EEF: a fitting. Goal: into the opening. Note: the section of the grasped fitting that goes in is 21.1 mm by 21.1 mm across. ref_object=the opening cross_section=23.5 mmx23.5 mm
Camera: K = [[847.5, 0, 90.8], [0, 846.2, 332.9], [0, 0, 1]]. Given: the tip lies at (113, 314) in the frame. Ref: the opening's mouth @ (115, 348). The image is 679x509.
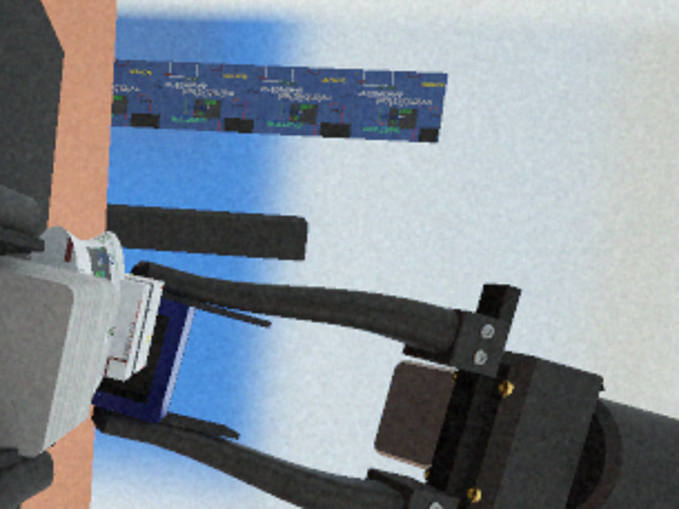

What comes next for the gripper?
Tilt the fitting's rear end 3.9° right and 5.1° up in the image, pivoting on its tip. Shift the fitting 1.6 mm left and 8.7 mm down in the image. Then slide it straight in.
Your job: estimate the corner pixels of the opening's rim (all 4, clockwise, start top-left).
(84, 293), (170, 317), (146, 404), (61, 379)
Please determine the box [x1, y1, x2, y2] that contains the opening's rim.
[61, 293, 170, 404]
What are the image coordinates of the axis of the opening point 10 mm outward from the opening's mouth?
(108, 349)
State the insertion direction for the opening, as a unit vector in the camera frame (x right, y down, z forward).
[0.18, 0.00, 0.98]
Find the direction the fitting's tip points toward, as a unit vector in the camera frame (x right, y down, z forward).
[0.25, -0.09, 0.96]
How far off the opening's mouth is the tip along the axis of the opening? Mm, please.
Can't tell exactly when looking along the axis: roughly 7 to 30 mm. A side view would help.
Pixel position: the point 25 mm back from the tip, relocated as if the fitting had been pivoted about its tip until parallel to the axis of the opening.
(95, 311)
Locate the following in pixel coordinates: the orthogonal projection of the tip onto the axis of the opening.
(107, 349)
